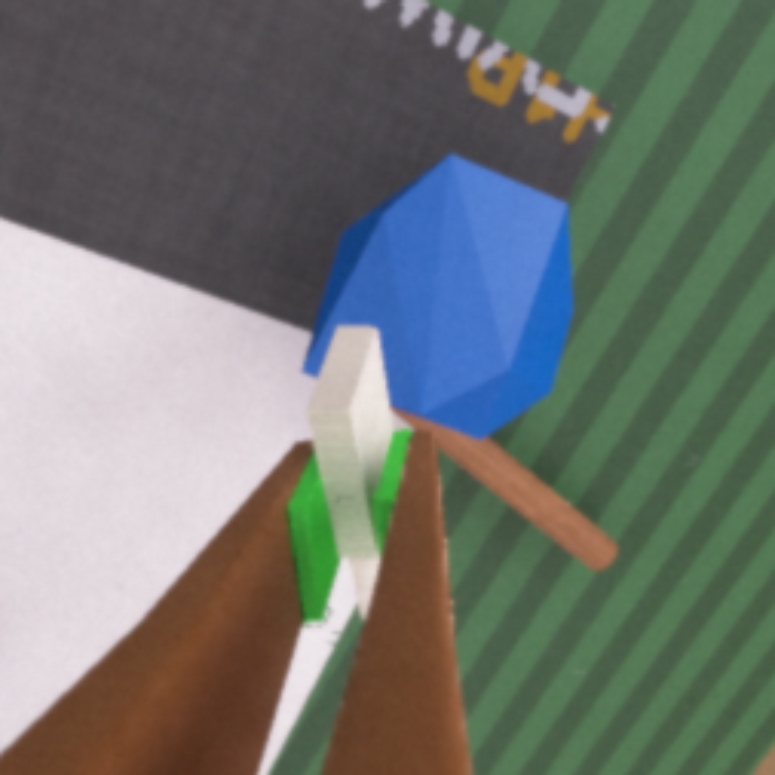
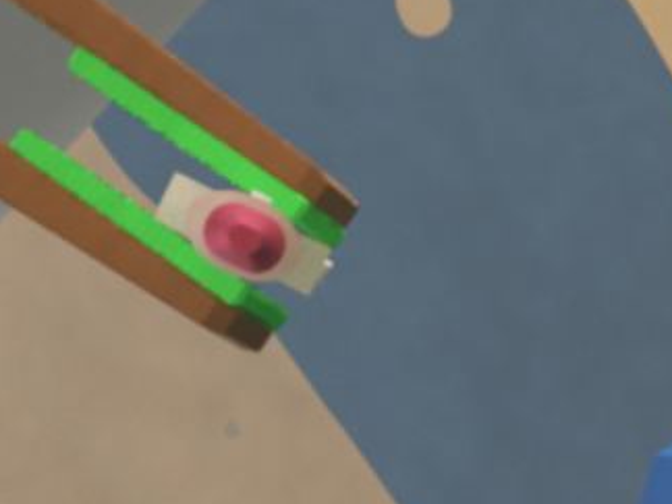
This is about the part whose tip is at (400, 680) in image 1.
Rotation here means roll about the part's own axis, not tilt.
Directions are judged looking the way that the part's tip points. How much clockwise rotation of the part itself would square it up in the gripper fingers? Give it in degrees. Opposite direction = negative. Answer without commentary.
-8.6
